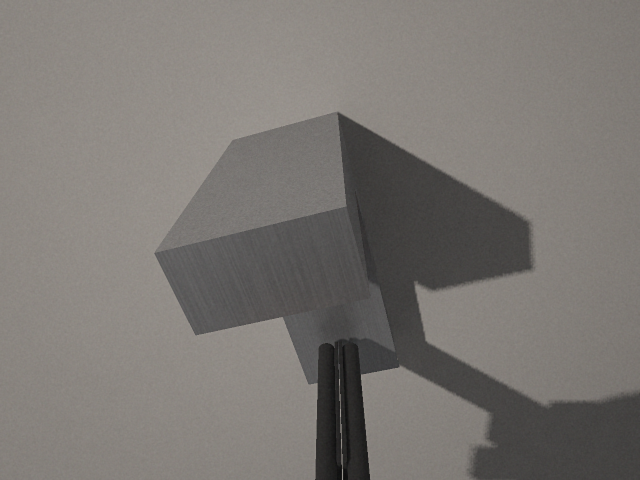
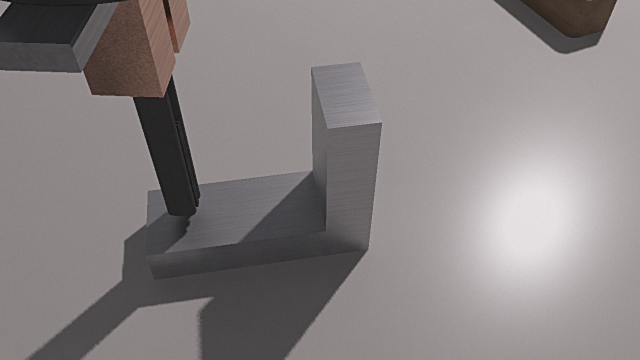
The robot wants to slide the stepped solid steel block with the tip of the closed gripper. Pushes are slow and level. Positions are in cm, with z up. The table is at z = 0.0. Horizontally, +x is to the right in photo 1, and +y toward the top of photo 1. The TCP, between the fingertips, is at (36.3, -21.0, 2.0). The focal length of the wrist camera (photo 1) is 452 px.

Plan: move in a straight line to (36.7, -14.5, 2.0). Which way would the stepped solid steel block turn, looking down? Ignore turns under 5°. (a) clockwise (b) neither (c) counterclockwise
c

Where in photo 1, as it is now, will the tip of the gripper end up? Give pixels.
(361, 129)

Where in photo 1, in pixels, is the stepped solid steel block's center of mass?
(308, 245)

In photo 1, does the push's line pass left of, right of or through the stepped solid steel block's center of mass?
Right of it
